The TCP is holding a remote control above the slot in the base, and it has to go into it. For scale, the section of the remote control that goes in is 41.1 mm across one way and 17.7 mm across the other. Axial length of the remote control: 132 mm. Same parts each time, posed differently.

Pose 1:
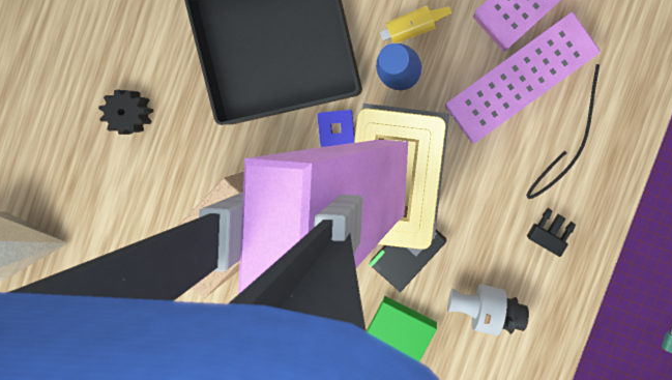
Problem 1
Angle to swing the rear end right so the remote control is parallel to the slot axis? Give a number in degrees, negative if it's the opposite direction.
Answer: 8
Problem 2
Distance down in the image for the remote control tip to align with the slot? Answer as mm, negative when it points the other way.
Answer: 2.6
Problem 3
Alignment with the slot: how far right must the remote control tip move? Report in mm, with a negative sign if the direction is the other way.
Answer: -0.3
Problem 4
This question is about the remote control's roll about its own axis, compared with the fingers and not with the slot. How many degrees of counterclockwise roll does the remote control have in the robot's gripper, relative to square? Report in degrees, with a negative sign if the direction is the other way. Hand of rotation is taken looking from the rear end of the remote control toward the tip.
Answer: 0
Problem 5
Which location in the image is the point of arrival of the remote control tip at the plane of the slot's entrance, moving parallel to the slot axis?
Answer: x=393, y=173

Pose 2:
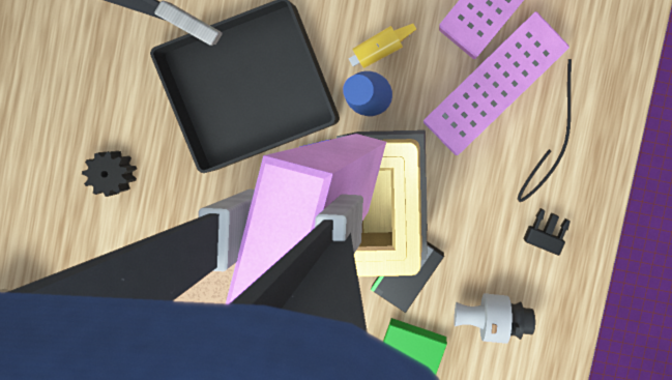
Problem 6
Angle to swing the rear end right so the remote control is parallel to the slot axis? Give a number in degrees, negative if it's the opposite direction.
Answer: 0
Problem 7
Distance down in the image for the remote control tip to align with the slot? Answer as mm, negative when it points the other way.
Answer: 23.2
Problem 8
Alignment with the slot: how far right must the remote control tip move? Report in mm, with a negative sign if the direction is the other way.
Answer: 4.3
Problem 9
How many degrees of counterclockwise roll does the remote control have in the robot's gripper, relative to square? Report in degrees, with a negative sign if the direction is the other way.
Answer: -12
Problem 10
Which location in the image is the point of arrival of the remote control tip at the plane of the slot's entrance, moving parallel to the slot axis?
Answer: x=365, y=170

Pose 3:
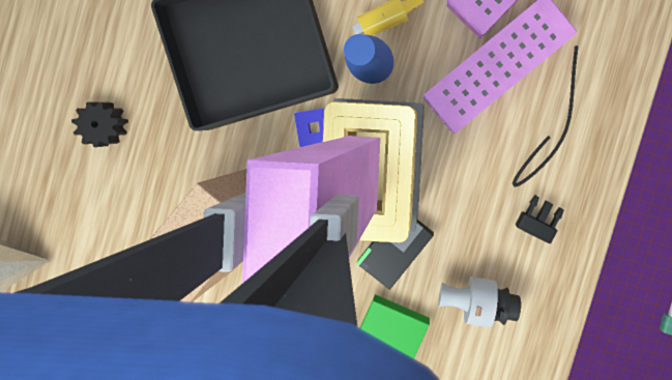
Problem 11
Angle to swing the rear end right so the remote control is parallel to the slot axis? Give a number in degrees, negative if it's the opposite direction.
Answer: 0
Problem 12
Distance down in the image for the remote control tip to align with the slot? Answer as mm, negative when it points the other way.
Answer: 0.0
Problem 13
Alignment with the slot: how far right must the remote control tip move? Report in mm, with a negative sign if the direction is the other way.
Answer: 0.0
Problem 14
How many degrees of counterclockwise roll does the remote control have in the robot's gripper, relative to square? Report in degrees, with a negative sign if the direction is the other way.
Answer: 0
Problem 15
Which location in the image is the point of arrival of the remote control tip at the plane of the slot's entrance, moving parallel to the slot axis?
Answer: x=364, y=171

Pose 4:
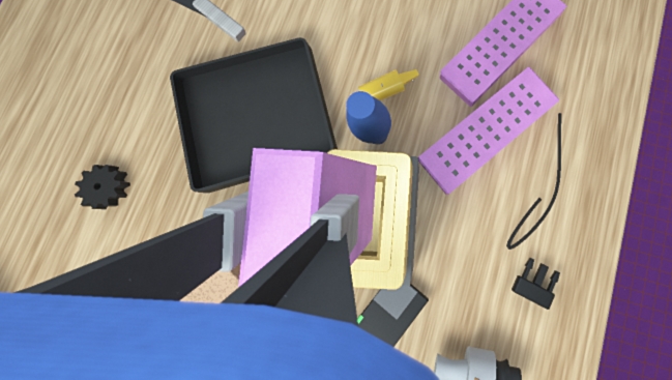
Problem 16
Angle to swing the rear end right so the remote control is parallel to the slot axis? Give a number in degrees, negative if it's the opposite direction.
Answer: 0
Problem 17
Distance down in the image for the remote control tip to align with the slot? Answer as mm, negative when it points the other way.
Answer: 8.2
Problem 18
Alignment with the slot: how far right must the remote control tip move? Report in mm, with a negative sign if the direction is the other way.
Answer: -0.6
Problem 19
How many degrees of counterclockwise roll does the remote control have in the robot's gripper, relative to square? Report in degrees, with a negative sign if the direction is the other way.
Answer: 0
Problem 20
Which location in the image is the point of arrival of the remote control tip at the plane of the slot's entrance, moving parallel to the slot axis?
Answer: x=362, y=202

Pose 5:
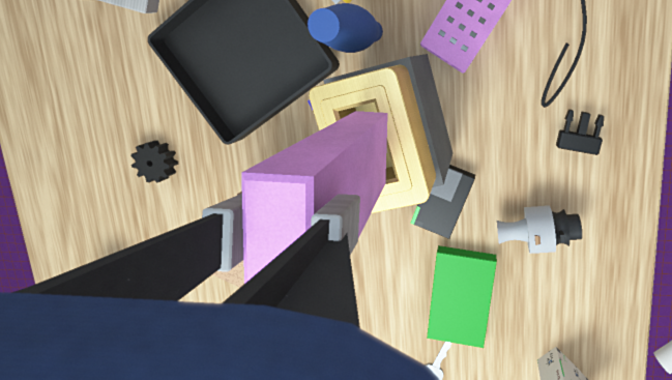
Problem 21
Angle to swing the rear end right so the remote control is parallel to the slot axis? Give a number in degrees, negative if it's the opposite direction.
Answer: -5
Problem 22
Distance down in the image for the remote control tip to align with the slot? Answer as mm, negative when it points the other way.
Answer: -0.7
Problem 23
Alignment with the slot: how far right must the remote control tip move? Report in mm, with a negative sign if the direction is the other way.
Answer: -3.4
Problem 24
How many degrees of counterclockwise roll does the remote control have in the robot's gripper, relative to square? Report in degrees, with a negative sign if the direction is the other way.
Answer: 0
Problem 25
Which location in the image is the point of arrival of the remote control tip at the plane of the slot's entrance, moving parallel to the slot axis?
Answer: x=372, y=147

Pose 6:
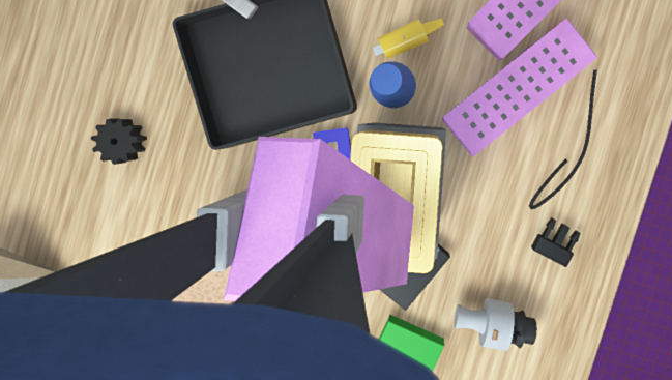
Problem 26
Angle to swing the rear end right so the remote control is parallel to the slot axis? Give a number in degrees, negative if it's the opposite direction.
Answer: 9
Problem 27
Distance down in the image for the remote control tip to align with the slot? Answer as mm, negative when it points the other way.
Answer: -19.6
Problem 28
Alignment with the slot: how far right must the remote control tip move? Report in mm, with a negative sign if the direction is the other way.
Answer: -3.7
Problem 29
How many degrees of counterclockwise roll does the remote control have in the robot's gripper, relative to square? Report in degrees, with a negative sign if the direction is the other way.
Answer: -2
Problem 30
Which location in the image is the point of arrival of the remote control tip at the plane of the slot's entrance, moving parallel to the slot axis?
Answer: x=397, y=236

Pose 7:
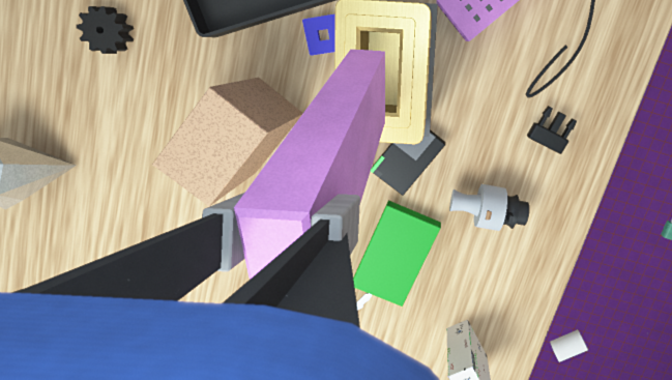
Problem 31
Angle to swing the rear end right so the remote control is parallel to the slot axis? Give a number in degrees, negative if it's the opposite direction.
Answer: 1
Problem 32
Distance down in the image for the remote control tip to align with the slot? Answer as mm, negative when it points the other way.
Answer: -6.4
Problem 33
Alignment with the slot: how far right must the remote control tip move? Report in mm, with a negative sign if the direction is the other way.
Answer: 3.5
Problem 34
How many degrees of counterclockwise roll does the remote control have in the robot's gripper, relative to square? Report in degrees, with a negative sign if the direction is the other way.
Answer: 0
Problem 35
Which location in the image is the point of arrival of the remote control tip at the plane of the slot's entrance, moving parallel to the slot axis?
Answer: x=372, y=84

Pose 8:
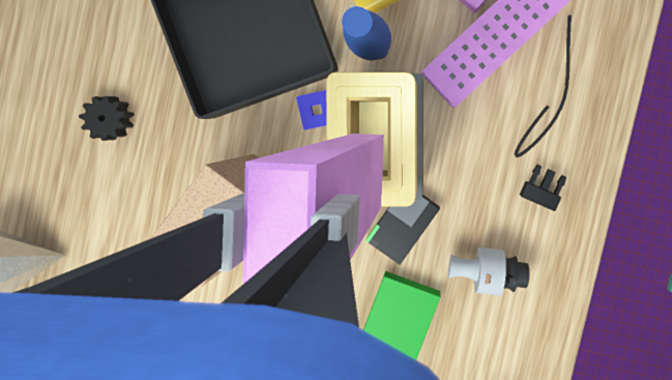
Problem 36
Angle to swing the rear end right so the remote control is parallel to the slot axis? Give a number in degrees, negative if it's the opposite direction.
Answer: 1
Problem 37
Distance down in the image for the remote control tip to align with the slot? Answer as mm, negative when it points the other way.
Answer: -17.1
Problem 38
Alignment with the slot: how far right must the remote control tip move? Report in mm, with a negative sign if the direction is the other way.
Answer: -0.7
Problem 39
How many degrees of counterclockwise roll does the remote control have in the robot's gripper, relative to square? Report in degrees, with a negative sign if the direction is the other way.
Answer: 1
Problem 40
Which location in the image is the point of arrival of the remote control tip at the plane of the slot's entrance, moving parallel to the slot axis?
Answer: x=370, y=167
